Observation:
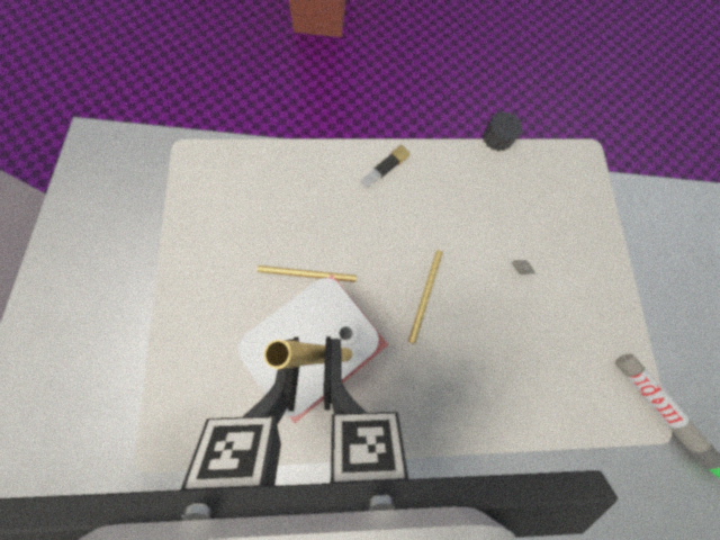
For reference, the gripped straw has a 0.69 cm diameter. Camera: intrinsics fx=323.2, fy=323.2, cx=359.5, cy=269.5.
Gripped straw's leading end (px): (345, 354)
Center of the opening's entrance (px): (345, 333)
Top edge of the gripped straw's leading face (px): (345, 347)
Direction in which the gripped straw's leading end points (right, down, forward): [0.15, 0.25, 0.96]
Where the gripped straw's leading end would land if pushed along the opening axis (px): (345, 354)
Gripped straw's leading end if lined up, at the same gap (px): (346, 330)
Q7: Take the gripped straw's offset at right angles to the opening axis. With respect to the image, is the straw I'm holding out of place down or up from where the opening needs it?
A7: down
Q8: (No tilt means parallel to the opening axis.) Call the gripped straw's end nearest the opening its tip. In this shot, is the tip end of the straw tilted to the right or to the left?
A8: It's tilted to the right.
